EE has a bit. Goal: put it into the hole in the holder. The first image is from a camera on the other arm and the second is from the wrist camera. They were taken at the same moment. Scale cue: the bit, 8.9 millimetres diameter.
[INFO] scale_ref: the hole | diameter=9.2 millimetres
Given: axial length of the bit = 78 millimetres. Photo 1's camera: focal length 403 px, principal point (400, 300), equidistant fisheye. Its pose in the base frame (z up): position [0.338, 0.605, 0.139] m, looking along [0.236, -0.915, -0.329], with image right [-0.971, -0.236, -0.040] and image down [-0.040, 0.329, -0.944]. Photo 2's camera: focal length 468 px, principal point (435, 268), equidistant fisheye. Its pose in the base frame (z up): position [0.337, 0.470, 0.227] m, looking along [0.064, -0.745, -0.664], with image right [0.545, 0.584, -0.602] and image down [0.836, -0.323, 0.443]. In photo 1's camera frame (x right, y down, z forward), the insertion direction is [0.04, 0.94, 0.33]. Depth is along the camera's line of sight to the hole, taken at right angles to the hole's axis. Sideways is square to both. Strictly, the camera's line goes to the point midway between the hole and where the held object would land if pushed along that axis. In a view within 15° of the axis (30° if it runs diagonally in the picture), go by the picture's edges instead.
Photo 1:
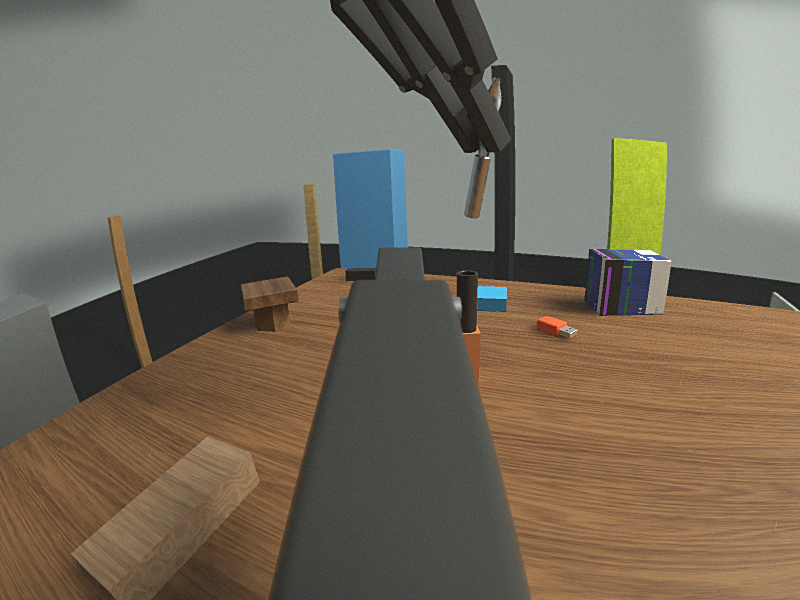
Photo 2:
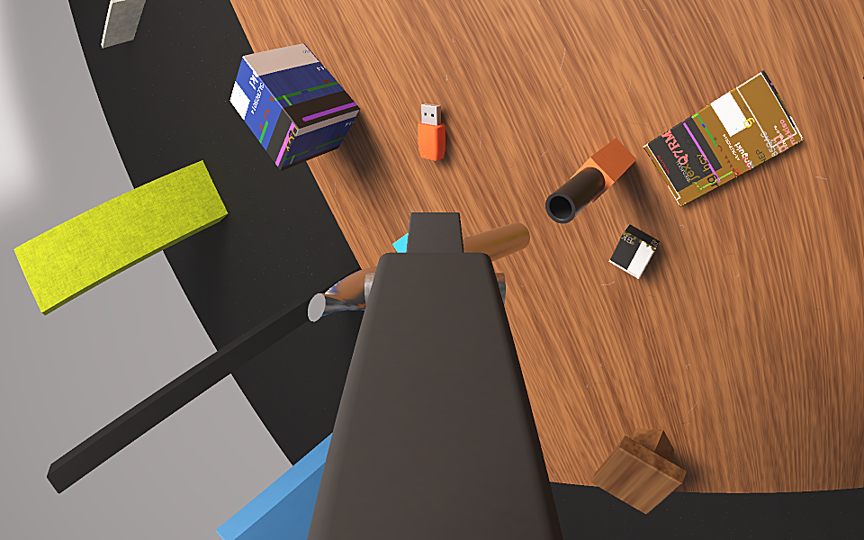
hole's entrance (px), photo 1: (467, 273)
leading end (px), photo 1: (471, 216)
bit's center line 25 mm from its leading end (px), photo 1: (479, 173)
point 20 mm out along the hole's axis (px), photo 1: (467, 239)
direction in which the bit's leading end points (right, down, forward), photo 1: [-0.13, 0.88, 0.46]
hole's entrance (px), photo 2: (560, 208)
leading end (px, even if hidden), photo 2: (519, 235)
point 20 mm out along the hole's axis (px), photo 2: (537, 228)
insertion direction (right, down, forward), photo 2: [0.60, -0.44, 0.66]
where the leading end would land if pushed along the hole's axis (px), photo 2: (560, 200)
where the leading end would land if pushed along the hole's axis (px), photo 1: (471, 274)
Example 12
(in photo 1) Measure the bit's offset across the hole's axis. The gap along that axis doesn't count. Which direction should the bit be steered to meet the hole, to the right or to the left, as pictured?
It should be steered to the left.
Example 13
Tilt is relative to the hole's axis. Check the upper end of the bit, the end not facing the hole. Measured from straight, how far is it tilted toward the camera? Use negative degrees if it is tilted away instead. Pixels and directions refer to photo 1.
6.5°
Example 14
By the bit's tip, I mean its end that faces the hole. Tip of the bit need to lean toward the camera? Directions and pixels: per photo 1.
Yes
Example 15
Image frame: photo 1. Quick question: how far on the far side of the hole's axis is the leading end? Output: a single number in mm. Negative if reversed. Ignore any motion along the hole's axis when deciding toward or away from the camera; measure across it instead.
-2.1
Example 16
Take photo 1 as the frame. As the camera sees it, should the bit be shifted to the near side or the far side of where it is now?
the far side
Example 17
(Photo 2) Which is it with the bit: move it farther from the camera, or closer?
Move it farther from the camera, 2.4 mm.
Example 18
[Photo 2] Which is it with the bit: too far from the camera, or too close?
Too close to the camera, 2.4 mm.
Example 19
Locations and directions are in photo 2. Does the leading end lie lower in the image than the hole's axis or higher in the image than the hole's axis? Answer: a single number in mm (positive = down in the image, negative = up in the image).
-2.0
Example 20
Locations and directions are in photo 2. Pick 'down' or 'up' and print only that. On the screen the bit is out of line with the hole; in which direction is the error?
up
